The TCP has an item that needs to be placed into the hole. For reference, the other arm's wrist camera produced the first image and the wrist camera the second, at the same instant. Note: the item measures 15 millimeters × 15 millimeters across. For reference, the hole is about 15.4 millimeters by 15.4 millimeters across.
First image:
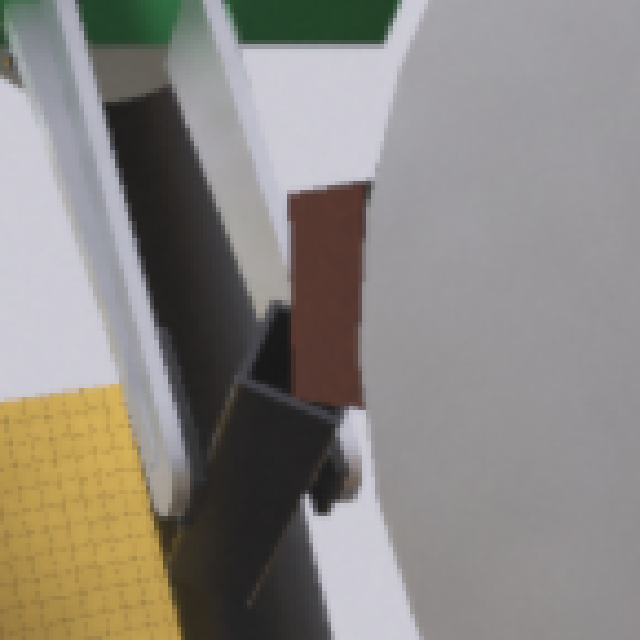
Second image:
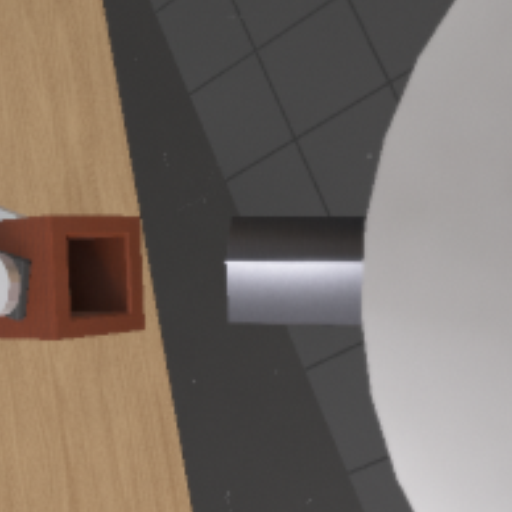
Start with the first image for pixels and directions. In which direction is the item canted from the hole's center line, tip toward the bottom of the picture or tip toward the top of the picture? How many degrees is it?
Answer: up, 34 degrees
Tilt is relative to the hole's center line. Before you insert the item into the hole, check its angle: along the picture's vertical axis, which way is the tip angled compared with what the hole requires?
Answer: Up
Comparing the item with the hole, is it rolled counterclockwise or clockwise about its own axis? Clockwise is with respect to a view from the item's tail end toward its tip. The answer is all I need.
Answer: counterclockwise
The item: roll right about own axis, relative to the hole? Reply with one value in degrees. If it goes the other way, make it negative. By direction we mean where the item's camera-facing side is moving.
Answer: -32
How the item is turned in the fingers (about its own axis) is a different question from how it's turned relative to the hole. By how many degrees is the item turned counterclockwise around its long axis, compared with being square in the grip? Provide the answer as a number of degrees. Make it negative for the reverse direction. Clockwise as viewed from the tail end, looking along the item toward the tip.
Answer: 33
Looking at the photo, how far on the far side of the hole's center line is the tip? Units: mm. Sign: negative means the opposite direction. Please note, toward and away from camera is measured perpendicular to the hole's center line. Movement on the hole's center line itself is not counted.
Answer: 1
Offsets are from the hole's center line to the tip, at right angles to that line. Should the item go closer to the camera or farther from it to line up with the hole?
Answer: Closer
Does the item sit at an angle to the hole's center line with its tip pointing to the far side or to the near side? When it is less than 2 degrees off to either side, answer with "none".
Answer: near side
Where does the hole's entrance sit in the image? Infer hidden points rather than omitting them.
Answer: (385, 291)
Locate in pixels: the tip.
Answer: (306, 360)
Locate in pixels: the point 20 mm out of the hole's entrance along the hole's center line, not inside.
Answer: (320, 291)
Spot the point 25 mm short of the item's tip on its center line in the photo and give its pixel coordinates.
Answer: (266, 450)
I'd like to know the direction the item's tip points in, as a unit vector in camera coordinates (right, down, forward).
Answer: [0.14, -0.55, -0.82]
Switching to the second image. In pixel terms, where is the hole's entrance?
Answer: (100, 275)
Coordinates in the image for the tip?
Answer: (230, 269)
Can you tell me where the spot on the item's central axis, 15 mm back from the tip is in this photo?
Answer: (312, 270)
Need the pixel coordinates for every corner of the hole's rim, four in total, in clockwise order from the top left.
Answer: (68, 236), (126, 235), (130, 311), (72, 317)
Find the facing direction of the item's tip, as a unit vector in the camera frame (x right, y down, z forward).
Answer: [-0.99, -0.02, 0.11]
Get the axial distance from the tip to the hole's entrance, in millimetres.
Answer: 26 mm
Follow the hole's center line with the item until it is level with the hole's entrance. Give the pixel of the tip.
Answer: (133, 272)
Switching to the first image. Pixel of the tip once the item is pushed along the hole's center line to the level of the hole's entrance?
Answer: (386, 369)
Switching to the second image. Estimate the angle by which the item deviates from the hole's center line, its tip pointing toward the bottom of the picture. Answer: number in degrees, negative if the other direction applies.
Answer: -3
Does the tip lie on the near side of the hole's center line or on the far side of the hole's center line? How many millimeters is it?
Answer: far side, 9 mm
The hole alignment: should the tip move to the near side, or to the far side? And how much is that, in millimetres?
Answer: near side, 9 mm
